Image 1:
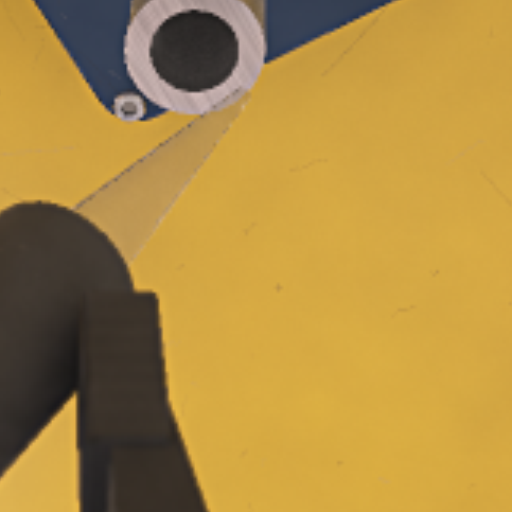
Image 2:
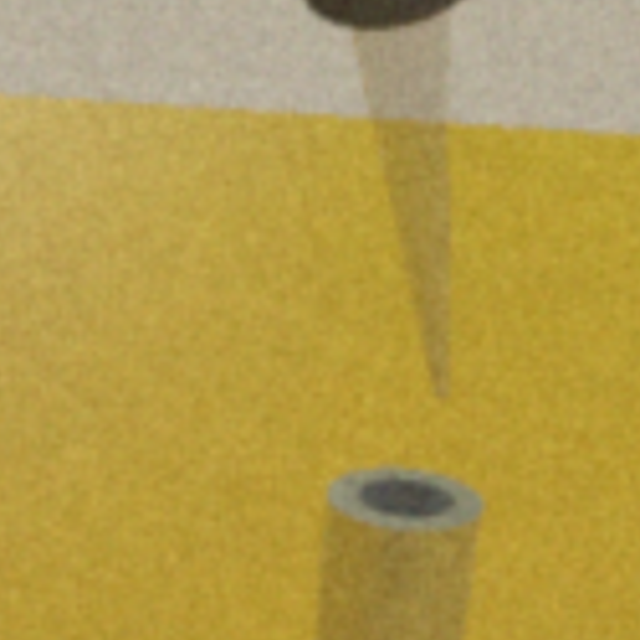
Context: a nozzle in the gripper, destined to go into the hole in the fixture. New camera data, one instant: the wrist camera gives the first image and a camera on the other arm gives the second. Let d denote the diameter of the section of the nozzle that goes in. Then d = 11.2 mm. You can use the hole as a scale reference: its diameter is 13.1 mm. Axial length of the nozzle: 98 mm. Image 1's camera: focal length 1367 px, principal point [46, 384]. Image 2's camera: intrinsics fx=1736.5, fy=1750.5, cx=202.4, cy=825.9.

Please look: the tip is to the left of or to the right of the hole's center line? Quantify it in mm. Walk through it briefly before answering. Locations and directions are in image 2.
Tip at [442, 393], hole at [405, 497]
Gap along the axis ≈ 12.1 mm
Pushed straight in, it lands at [431, 481]
Its miss has a component of 24.2 px to the right
Scale that way ≈ 7.55 px/mm
Offset = 24.2 / 7.55 = 3.2 mm
=> 3.2 mm right
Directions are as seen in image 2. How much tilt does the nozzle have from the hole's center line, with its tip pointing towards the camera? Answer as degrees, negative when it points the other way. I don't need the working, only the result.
-19
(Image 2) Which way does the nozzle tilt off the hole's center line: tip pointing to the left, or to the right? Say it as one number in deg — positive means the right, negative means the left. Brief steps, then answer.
Tip at [442, 393]
30 mm back along its center line: [418, 184]
If it were straight, that would be at [473, 152]
The difference has a component of 50.7 px to the left
At about 8.4 px/mm, that's 50.7 / 8.4 = 6.0 mm
Its tail end leans asin(6.0 / 30) = 12° that way, so its tip points to the right
=> 12
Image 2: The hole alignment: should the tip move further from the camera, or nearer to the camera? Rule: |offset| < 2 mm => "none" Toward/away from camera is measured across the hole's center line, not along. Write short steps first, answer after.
Image 2: tip at [442, 393], hole at [405, 497]
Image 1: tip at [243, 94], hole at [194, 51]
Let g be the gap along the axis, d the offset away from image 2's camera, and s the offset to the right in image 2
s ≈ 3.2 mm
In image 2 it looks 13.7 mm out along the axis: 0.93 g + 0.38 d = 13.7
In image 1 it looks 7.4 mm across the axis (right is positive): 0.89 d + 0.45 s = 7.4
Solving: g = 12.0 mm, d = 6.7 mm
=> Nearer
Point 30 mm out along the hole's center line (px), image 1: [183, 157]
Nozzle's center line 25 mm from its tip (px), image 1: [167, 170]
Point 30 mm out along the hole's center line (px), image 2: [433, 265]
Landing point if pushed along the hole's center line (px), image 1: [245, 54]
